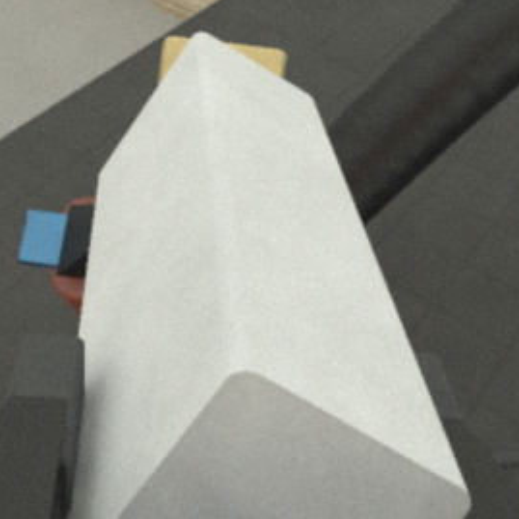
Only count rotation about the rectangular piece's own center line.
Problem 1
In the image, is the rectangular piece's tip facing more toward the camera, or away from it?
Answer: Away
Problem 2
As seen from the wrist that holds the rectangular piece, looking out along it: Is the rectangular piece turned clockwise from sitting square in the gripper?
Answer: Yes
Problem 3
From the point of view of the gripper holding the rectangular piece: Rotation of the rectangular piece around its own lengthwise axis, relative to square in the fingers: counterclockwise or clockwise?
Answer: Clockwise
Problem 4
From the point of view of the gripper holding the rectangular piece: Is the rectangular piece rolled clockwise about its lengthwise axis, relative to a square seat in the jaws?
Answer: Yes
